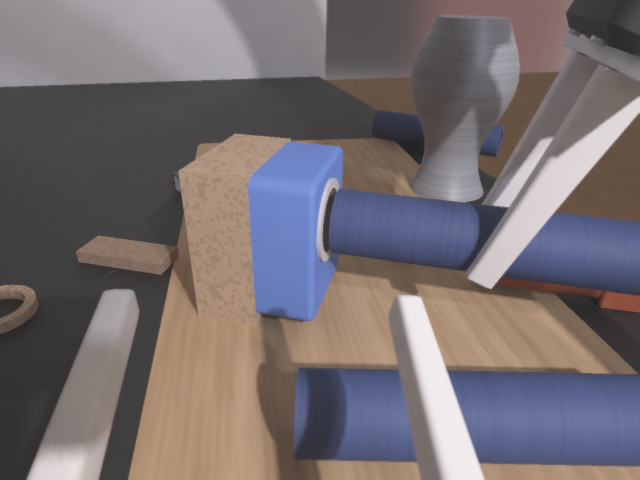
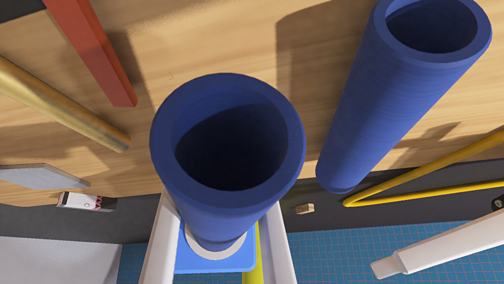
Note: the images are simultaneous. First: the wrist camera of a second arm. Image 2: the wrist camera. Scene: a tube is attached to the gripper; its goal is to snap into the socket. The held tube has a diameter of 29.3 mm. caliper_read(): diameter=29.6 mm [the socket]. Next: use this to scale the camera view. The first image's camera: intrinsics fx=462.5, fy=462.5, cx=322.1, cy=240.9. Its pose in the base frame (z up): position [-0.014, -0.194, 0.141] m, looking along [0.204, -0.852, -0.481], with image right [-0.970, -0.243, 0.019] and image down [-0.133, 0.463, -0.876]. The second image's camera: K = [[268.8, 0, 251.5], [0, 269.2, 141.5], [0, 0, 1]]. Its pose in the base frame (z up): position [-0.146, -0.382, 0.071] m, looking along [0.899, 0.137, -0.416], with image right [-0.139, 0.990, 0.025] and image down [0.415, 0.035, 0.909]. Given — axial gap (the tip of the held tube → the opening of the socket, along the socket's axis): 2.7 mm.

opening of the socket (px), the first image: (330,220)
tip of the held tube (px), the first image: (336,220)
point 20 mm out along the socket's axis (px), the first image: (374,225)
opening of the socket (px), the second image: (216,226)
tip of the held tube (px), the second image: (216,225)
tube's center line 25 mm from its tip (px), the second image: (217,219)
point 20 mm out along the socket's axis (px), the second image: (217,221)
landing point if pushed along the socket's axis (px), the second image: (216,226)
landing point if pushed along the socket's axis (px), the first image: (330,220)
